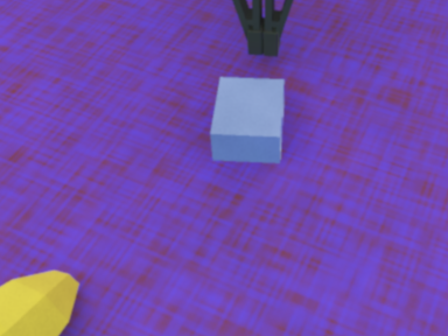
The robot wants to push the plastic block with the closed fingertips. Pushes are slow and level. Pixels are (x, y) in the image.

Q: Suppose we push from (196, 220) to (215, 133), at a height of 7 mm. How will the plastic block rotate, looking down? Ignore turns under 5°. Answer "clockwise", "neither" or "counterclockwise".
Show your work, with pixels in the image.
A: In the image, it goes mostly up.
The center of mass is at (249, 119).
The push's line passes left of the center of mass.
Pushing up, left of the center of mass, turns it clockwise.
Answer: clockwise
